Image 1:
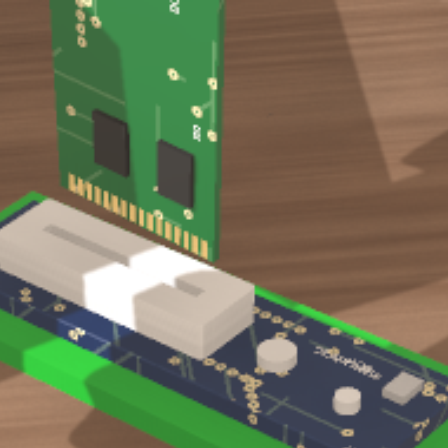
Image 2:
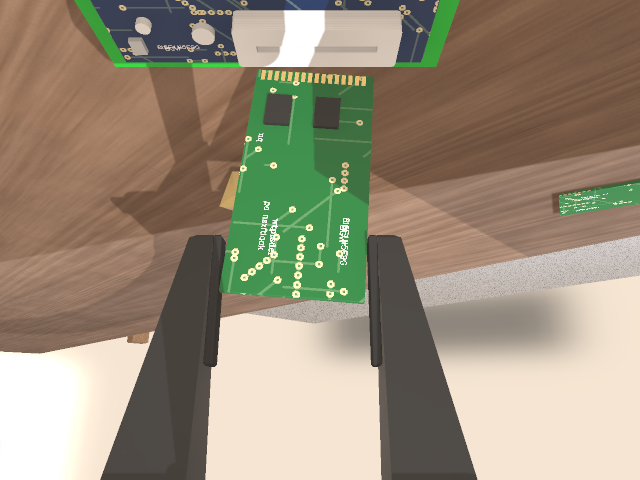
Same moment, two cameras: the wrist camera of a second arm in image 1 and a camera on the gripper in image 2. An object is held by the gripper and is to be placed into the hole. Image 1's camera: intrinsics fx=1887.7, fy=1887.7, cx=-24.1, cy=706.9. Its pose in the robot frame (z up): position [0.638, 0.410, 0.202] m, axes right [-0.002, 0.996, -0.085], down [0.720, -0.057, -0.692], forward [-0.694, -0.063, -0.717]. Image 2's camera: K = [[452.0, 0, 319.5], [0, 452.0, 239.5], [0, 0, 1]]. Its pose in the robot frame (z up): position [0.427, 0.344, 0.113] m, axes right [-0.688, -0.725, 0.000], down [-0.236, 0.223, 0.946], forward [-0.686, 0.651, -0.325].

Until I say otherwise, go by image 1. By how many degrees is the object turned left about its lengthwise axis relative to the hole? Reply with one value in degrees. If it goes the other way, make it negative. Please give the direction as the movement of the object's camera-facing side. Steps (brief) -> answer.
Across its leading end, its midline runs from (63, 184) to (216, 261)
Matched to the hole, that would run from (63, 184) to (216, 261)
So it's rolled about 0°
Answer: 0

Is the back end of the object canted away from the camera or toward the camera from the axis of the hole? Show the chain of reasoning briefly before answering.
If it were straight, the object would be seen about 58° from end-on
It's seen about 52° from end-on
Its back end leans 58 - 52 = 6° toward the camera, so its leading end points away from the camera
Answer: toward

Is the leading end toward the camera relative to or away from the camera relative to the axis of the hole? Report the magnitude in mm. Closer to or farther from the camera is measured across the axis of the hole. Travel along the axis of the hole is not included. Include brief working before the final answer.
Image 1: leading end at (138, 222), hole at (121, 259)
Image 2: leading end at (315, 74), hole at (317, 49)
Let g be the gap along the axis, d the offset away from image 1's camera, and s the offset to the right in image 1
s ≈ 3.1 mm
In image 1 it looks 6.2 mm out along the axis: 0.84 g + 0.54 d = 6.2
In image 2 it looks -0.4 mm across the axis (right is positive): 0.67 d - 0.75 s = -0.4
Solving: g = 5.5 mm, d = 2.9 mm
Answer: away, 2.9 mm

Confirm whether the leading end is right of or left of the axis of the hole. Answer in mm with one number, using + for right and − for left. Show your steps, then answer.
Leading end at (138, 222), hole at (121, 259)
Gap along the axis ≈ 5.5 mm
Pushed straight in, it lands at (138, 249)
Its miss has a component of 17.7 px right
Scale that way ≈ 5.67 px/mm
Offset = 17.7 / 5.67 = 3.1 mm
Answer: 3.1
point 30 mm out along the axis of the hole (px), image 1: (116, 102)
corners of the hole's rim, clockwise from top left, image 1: (42, 229), (50, 223), (205, 290), (196, 296)
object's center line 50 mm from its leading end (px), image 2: (299, 223)
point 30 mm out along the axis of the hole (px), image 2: (316, 137)
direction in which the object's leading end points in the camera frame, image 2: [0.08, -0.91, 0.40]
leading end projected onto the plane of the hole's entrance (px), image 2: (315, 59)
